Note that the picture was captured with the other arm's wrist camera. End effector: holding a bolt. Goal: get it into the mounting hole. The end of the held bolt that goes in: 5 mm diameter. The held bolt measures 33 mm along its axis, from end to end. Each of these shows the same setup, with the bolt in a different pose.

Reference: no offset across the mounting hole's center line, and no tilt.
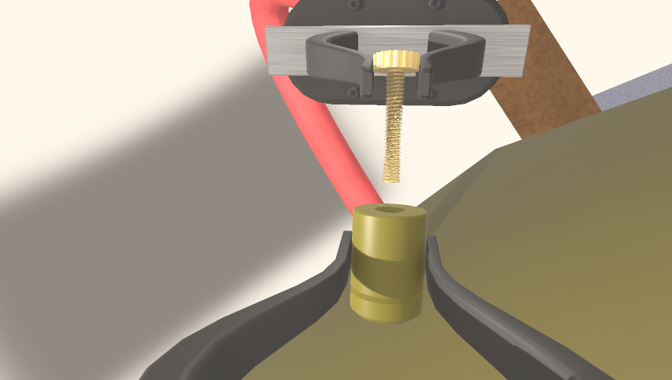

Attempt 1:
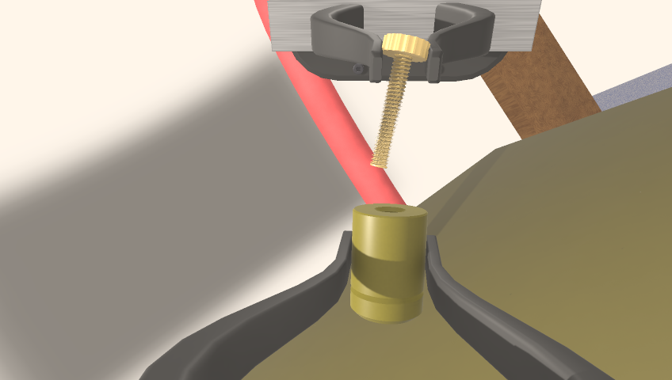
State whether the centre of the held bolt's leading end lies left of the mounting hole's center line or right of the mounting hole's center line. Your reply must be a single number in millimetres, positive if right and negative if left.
-4
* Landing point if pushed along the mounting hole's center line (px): (376, 209)

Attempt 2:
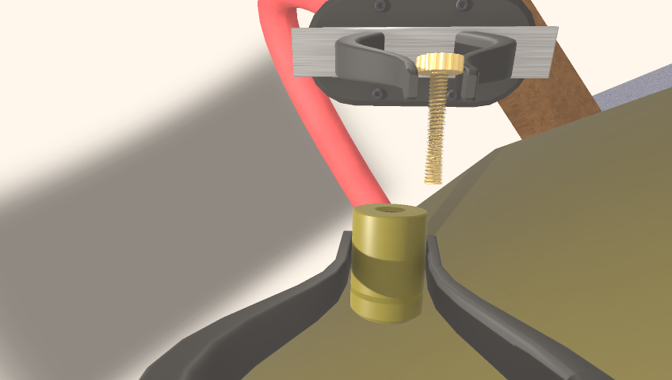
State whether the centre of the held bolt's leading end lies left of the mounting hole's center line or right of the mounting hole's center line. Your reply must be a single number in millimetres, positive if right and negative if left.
11
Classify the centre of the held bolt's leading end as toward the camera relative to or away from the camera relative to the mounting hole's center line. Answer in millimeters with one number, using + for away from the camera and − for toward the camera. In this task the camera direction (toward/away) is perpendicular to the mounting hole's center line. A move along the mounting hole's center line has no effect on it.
2
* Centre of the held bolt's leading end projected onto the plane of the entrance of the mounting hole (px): (431, 210)

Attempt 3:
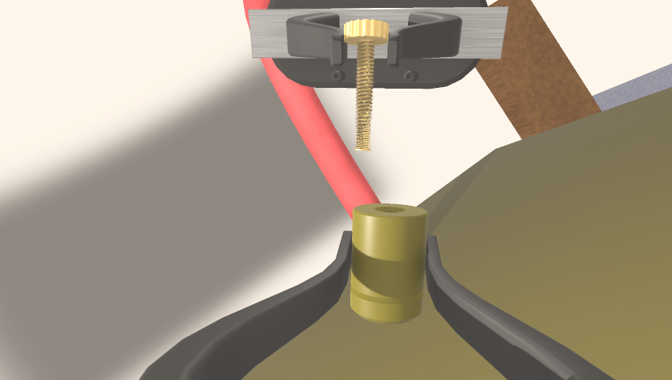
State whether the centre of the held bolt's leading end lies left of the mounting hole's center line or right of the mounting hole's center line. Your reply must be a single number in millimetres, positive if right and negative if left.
-8
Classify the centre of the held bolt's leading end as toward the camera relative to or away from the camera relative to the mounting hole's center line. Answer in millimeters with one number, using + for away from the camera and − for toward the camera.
3
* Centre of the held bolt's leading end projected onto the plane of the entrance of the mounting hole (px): (360, 206)

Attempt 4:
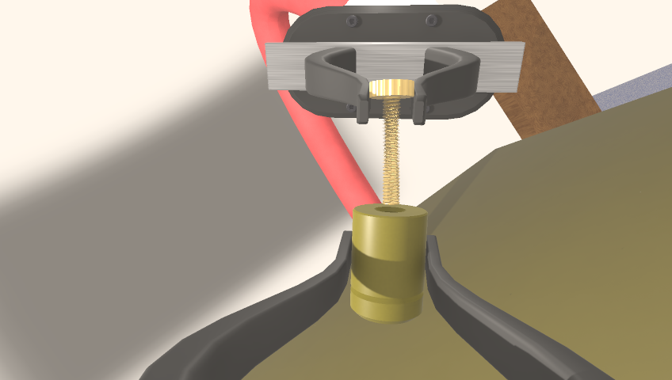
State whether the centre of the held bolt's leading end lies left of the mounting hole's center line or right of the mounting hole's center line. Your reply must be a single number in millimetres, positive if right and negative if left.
0
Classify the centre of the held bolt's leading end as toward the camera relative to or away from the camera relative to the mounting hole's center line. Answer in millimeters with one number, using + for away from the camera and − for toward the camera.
3
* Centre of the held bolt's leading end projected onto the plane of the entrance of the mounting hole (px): (390, 207)

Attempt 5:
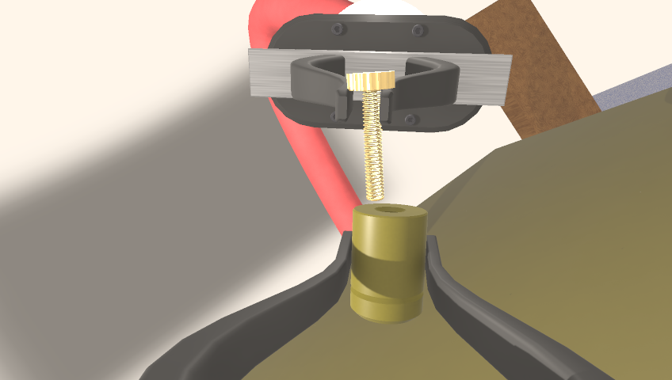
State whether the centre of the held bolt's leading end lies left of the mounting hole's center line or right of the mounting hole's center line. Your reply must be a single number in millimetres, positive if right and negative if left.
-4
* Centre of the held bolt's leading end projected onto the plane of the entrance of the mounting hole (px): (374, 208)

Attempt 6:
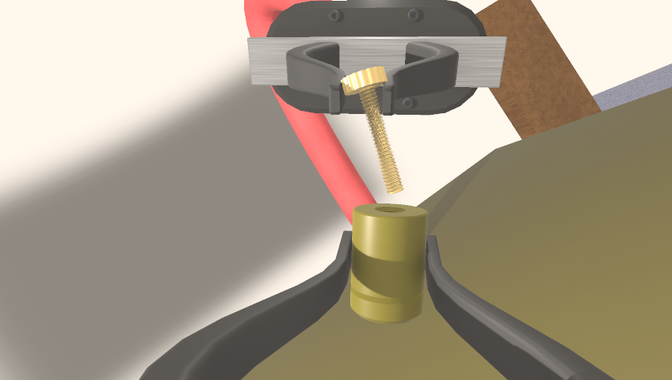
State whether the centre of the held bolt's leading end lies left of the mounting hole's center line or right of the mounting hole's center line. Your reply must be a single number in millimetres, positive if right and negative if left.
1
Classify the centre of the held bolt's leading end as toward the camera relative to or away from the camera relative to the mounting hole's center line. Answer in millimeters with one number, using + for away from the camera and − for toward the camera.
2
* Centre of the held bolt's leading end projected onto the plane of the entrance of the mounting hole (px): (394, 208)

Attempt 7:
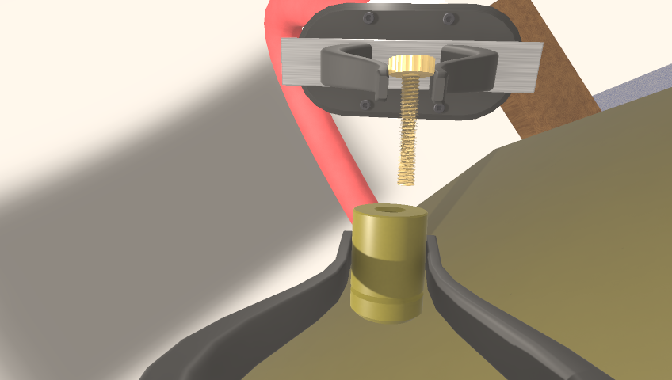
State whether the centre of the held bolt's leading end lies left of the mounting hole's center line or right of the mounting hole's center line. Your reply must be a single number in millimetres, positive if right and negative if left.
4
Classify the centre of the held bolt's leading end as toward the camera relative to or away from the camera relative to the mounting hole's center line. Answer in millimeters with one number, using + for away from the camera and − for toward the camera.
1
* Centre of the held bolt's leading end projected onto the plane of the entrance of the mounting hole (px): (404, 209)
